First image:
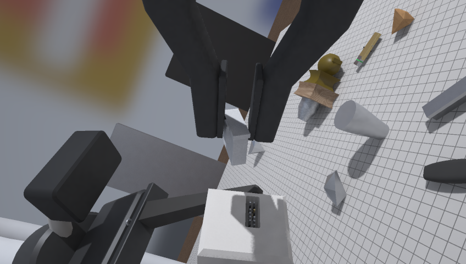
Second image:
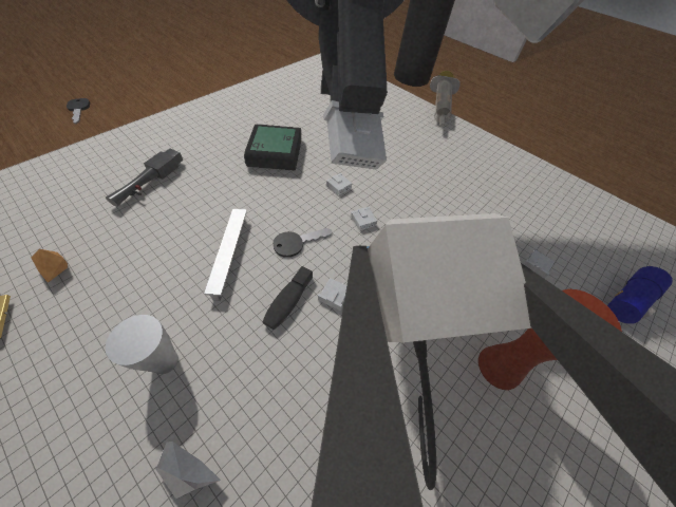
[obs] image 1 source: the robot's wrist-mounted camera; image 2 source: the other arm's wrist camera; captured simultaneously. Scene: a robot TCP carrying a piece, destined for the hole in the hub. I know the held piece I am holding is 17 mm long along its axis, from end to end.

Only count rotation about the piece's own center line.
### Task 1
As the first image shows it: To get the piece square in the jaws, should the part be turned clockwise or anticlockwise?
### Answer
Clockwise

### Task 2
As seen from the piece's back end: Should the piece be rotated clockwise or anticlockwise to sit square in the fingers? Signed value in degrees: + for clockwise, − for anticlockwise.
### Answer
17
